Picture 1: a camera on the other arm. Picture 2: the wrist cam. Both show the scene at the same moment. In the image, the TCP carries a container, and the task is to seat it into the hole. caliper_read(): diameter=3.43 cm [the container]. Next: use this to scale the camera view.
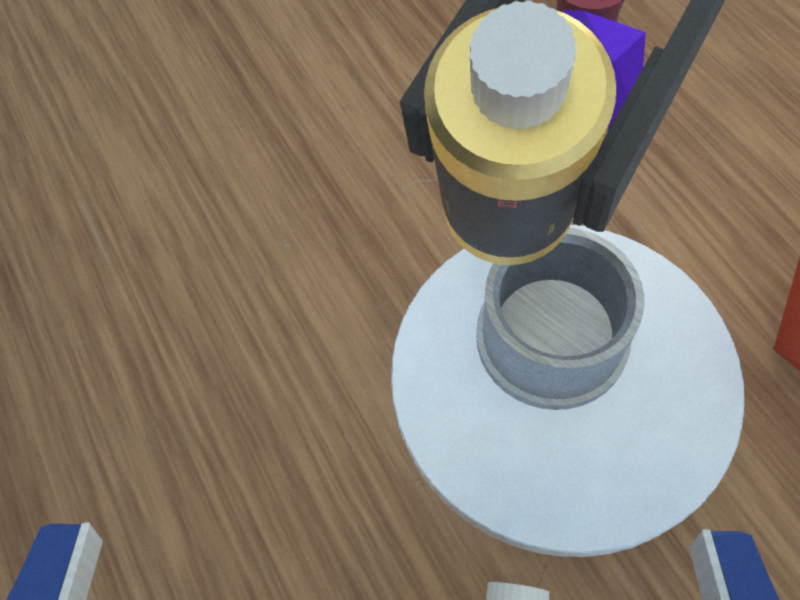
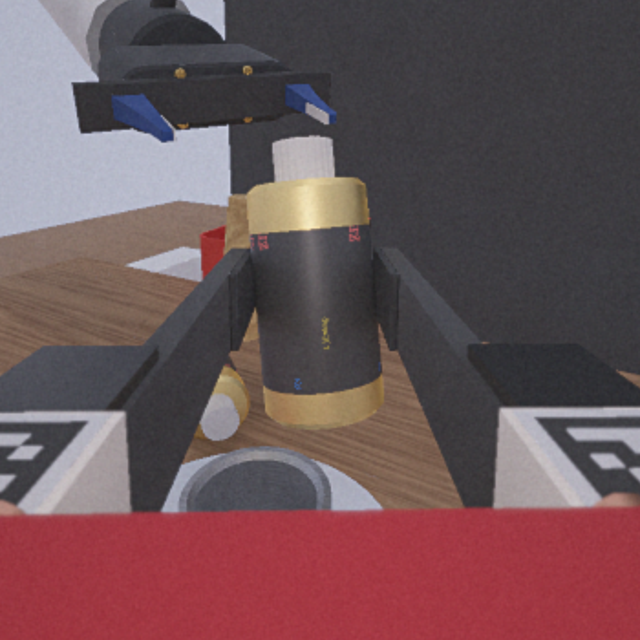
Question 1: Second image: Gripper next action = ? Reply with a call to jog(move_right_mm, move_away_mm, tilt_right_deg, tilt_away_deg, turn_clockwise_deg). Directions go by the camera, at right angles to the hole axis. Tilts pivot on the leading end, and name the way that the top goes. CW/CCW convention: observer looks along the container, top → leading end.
jog(-20.8, 3.1, 4, -14, 0)
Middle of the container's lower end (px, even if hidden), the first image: (508,204)
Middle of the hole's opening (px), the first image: (563,294)
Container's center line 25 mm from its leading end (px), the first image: (511,168)
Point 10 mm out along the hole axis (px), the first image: (568,278)
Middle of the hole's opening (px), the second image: (256,494)
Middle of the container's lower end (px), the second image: (325,408)
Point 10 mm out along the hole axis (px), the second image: (255,466)
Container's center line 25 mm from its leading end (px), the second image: (317,322)
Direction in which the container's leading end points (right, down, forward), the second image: [0.09, 1.00, 0.01]
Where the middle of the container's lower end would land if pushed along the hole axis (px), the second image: (324,498)
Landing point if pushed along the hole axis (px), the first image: (502,259)
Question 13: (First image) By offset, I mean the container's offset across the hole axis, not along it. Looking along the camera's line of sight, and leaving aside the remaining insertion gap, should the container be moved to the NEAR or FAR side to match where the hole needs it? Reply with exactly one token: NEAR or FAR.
NEAR
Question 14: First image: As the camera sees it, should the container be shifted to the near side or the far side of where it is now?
the near side
